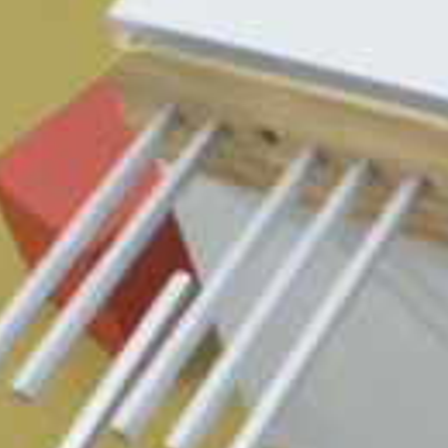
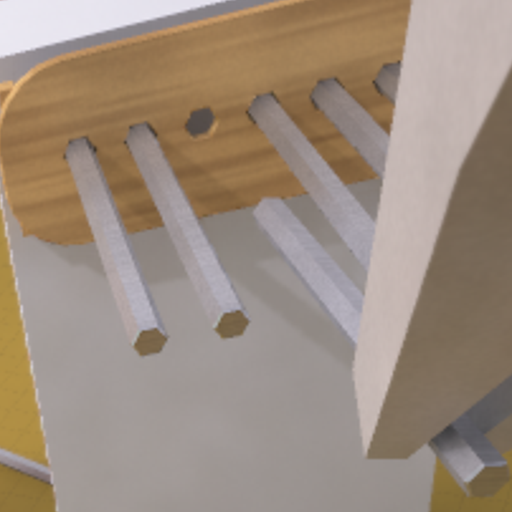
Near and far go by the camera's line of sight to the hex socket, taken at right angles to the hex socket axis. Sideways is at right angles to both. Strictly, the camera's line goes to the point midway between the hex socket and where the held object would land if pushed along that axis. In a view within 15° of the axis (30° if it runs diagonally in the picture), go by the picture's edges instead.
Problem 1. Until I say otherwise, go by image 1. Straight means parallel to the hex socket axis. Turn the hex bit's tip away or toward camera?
toward
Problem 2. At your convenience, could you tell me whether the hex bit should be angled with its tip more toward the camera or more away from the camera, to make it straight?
Toward
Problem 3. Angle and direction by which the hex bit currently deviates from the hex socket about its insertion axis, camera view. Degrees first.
12° clockwise
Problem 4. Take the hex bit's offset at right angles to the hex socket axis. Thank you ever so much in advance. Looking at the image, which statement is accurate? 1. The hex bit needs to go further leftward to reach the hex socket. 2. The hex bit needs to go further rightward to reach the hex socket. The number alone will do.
1
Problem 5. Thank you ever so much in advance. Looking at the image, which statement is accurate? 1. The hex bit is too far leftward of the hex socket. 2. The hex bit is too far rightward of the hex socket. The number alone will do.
2
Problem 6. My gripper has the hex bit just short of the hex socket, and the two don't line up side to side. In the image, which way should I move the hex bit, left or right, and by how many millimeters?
Left, 3.5 mm
